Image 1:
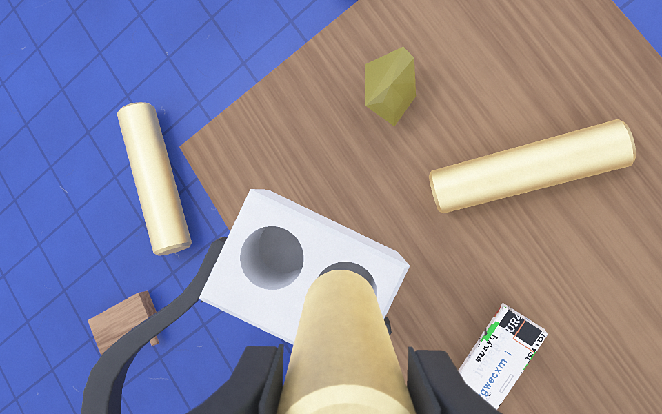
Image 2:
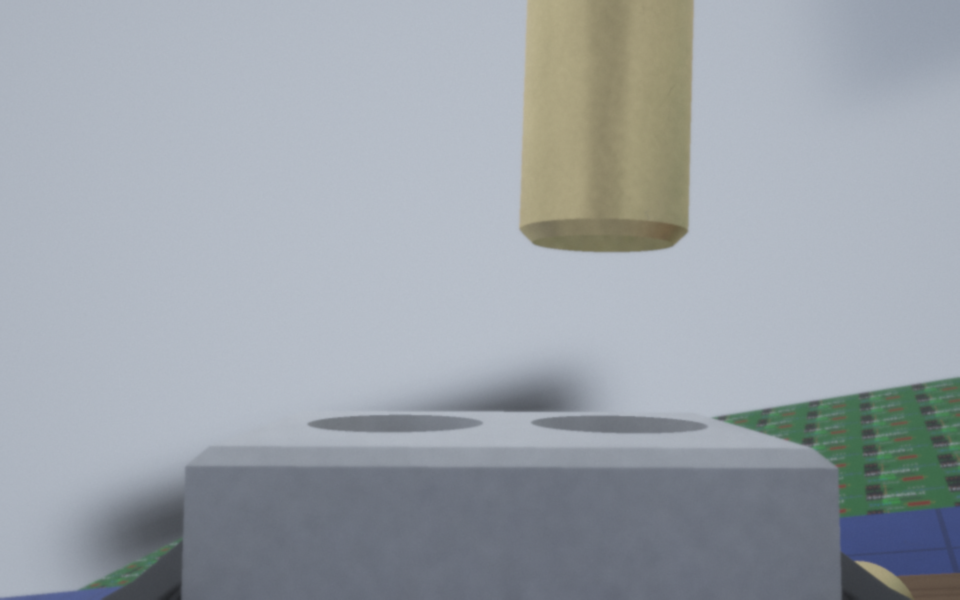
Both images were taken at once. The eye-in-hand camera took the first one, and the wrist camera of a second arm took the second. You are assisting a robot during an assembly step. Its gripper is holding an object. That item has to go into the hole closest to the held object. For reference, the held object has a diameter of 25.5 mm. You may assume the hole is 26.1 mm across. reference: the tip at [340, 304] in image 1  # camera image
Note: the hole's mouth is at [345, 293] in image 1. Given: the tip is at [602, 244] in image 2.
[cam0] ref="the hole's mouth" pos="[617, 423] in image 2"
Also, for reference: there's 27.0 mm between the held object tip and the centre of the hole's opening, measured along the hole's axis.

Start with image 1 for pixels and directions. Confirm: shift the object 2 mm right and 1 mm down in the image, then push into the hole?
Yes. It's already straight, so go ahead.
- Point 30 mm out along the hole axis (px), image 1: [345, 310]
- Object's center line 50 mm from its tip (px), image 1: [342, 352]
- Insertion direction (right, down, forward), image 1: [0.03, -0.03, 1.00]
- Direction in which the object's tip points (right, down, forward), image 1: [0.01, -0.06, 1.00]
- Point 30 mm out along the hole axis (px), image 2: [616, 224]
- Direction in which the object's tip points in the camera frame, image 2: [-0.04, 1.00, -0.04]
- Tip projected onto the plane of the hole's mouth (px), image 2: [603, 422]
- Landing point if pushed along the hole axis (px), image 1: [341, 289]

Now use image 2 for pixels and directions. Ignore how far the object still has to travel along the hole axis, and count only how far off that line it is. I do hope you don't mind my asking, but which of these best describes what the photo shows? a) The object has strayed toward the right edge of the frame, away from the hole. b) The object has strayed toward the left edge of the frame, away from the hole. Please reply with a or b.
b

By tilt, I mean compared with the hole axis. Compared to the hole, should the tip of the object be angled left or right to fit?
Right.

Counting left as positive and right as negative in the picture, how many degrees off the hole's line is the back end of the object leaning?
-2.0°
